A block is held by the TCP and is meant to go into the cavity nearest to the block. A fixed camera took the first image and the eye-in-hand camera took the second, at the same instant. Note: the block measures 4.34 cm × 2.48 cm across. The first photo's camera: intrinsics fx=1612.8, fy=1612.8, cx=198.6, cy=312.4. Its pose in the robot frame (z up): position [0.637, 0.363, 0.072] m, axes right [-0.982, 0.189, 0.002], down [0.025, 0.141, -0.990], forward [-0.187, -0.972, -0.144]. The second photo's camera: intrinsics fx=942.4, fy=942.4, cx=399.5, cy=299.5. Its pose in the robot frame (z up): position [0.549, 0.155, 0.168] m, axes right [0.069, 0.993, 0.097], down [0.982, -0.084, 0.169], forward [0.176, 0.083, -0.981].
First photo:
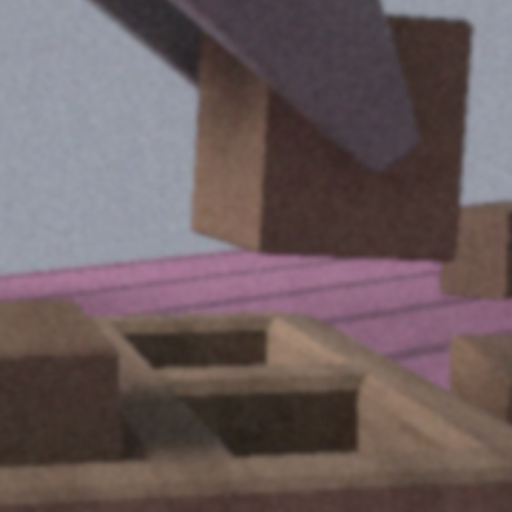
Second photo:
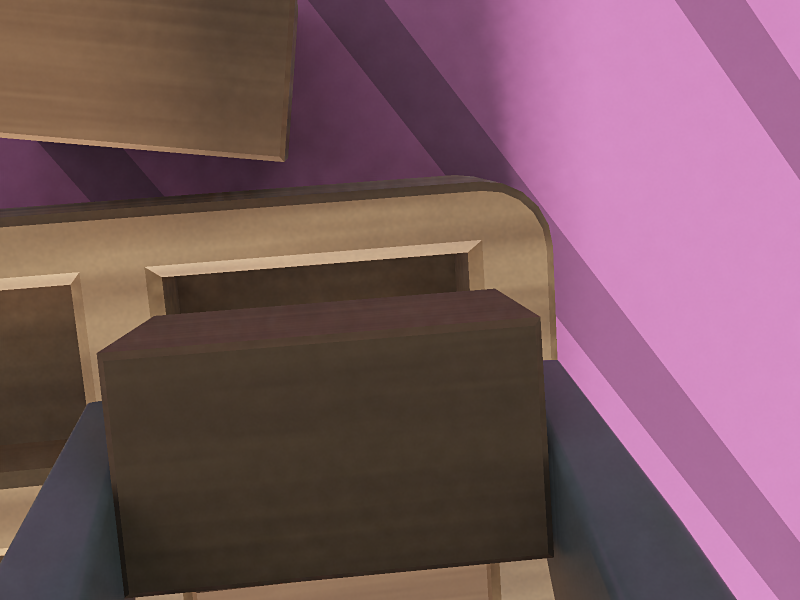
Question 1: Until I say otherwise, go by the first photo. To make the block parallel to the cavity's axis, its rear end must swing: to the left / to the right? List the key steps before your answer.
Leading end at [311, 247]
10 mm back along its center line: [316, 171]
If it were straight, that would be at [312, 171]
The difference has a component of 3.8 px to the right
At about 7.56 px/mm, that's 3.8 / 7.56 = 0.5 mm
Its rear end leans asin(0.5 / 10) = 3° that way, so its leading end points to the left
Answer: left

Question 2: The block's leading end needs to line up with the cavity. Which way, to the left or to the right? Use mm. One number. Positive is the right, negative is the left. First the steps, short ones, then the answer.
Leading end at [311, 247], cavity at [309, 410]
Gap along the axis ≈ 22.4 mm
Pushed straight in, it lands at [309, 411]
Its miss has a component of 0.9 px to the right
Scale that way ≈ 7.4 px/mm
Offset = 0.9 / 7.4 = 0.1 mm
Answer: -0.1

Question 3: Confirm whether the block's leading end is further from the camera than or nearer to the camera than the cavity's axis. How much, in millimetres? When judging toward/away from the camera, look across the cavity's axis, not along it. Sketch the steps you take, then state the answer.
The first photo: leading end at [311, 247], cavity at [309, 410]
The second photo: leading end at [334, 396], cavity at [324, 356]
Let g be the gap along the axis, d the offset away from the first photo's camera, and s the offset to the right in the first photo
s ≈ 0.1 mm
In the first photo it looks 21.7 mm out along the axis: 0.98 g + 0.2 d = 21.7
In the second photo it looks 0.8 mm across the axis (right is positive): -0.97 d + 0.25 s = 0.8
Solving: g = 22.3 mm, d = -0.8 mm
Answer: nearer, 0.8 mm

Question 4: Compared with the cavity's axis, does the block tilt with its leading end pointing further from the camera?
no

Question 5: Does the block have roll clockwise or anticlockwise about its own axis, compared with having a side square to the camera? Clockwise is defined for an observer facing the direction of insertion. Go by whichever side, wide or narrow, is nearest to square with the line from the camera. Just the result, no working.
anticlockwise
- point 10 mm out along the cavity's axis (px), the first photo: [309, 337]
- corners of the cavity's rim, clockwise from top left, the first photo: [177, 382], [359, 376], [467, 444], [245, 453]
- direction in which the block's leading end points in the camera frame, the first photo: [-0.05, 0.99, 0.10]
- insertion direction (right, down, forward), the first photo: [0.00, 0.99, 0.14]
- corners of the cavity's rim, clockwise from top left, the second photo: [159, 279], [469, 253], [479, 430], [180, 459]
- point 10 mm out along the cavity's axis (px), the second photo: [325, 373]
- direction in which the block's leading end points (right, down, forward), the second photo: [-0.06, -0.11, 0.99]
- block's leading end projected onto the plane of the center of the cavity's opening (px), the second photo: [330, 357]
